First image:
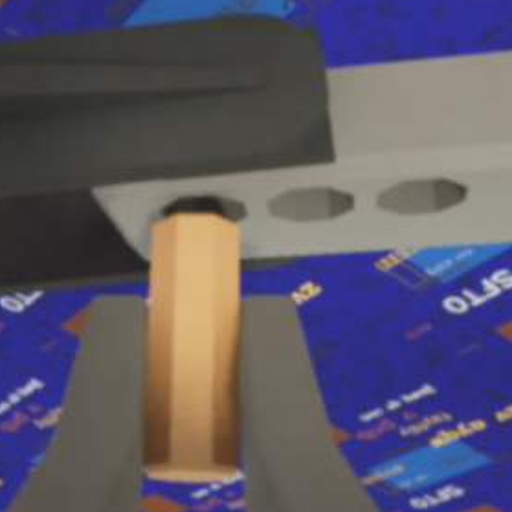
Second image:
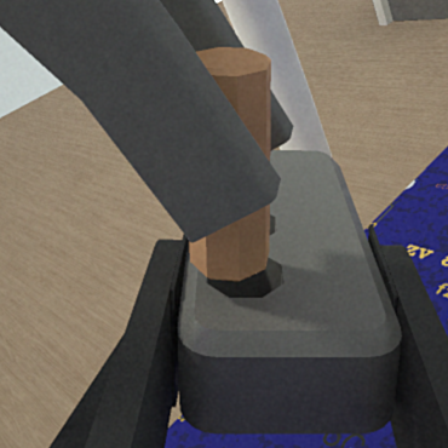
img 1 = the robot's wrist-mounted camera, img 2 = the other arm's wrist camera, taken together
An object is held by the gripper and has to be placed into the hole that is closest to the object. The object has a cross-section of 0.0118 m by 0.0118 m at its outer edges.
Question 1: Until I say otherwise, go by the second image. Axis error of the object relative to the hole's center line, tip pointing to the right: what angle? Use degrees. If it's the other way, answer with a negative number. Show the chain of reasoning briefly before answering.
Tip at (230, 260)
30 mm back along its center line: (227, 80)
If it were straight, that would be at (232, 79)
The difference has a component of 4.3 px to the left
At about 6.96 px/mm, that's 4.3 / 6.96 = 0.6 mm
Its back end leans asin(0.6 / 30) = 1° that way, so its tip points to the right
Answer: 1

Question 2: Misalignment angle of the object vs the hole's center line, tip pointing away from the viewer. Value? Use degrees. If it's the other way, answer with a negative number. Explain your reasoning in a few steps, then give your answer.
Tip at (230, 260)
30 mm back along its center line: (227, 80)
If it were straight, that would be at (232, 79)
The difference has a component of 1.1 px toward the viewer
At about 2.13 px/mm, that's 1.1 / 2.13 = 0.5 mm
Its back end leans asin(0.5 / 30) = 1° that way, so its tip points away from the viewer
Answer: 1

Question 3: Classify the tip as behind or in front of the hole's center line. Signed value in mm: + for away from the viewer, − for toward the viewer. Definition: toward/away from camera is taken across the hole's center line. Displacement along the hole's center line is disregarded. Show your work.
The second image: tip at (230, 260), hole at (244, 273)
The first image: tip at (195, 227), hole at (204, 212)
Let g be the gap along the axis, d the offset away from the second image's camera, and s the offset to the right in the second image
s ≈ -2.4 mm
In the second image it looks 2.0 mm out along the axis: 0.82 g + 0.57 d + 0.01 s = 2.0
In the first image it looks -1.3 mm across the axis (right is positive): 0.99 d + 0.15 s = -1.3
Solving: g = 3.1 mm, d = -0.9 mm
Answer: -0.9
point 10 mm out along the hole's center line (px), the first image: (205, 278)
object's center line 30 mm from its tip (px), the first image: (191, 447)
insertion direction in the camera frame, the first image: [0.00, -0.91, 0.42]
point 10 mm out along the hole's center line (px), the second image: (245, 218)
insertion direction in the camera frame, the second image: [-0.01, 0.96, 0.29]
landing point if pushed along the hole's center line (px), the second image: (230, 276)
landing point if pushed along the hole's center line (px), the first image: (195, 207)

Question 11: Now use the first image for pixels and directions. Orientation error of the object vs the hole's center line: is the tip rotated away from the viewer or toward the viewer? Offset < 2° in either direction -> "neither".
neither
